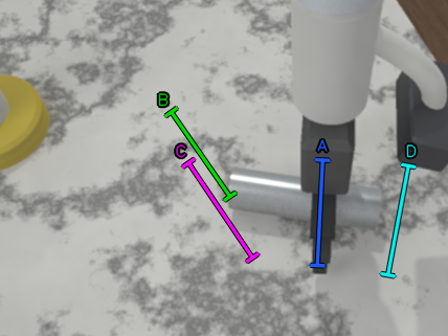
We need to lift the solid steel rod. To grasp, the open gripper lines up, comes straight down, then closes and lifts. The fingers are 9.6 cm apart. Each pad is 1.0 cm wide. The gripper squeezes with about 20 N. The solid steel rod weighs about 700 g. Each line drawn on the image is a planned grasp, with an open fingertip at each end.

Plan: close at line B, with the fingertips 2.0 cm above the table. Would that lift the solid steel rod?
No.
